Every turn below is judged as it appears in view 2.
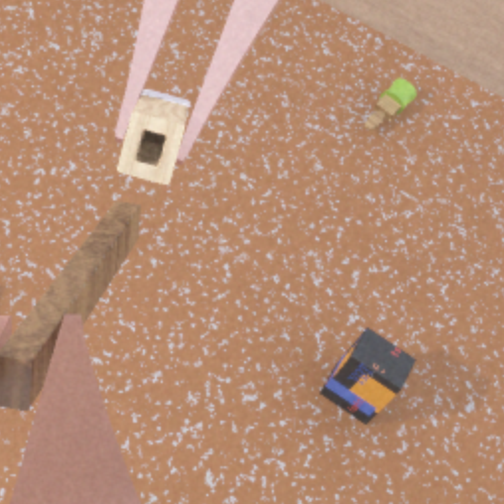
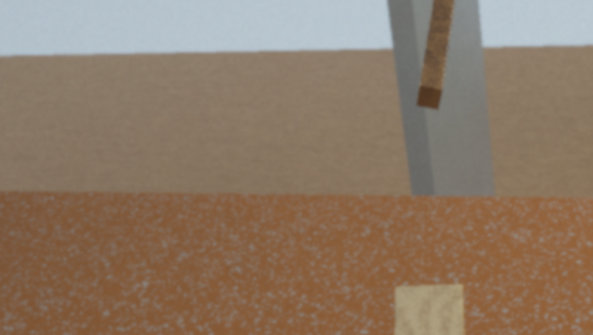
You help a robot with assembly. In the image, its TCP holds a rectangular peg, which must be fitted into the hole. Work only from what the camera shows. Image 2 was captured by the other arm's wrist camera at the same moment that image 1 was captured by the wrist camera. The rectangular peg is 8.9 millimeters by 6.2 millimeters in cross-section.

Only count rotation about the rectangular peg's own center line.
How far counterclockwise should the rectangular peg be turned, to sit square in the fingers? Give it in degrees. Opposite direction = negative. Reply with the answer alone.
-6

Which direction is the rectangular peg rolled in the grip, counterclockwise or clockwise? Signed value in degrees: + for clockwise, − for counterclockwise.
-6
